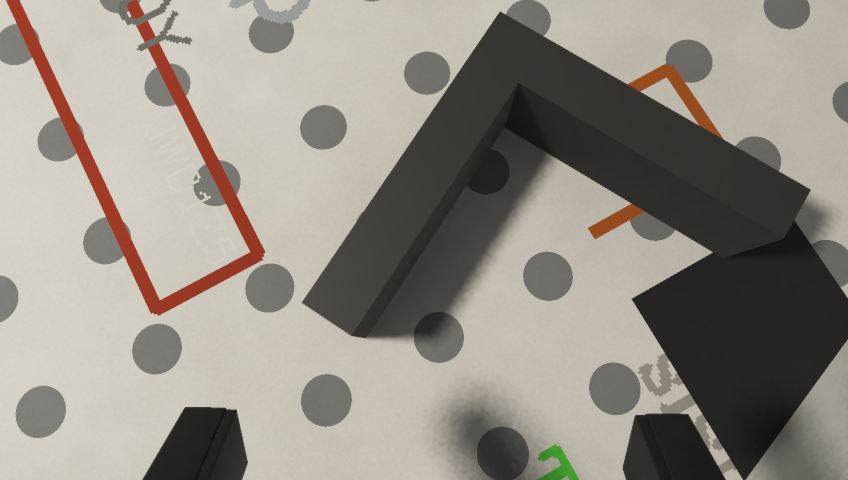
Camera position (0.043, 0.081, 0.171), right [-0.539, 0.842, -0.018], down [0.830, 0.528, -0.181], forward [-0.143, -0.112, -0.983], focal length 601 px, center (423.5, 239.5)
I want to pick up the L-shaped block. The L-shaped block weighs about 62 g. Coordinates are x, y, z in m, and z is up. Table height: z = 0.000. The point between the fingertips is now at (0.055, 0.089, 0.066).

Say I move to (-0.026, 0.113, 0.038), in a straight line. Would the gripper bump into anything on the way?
No
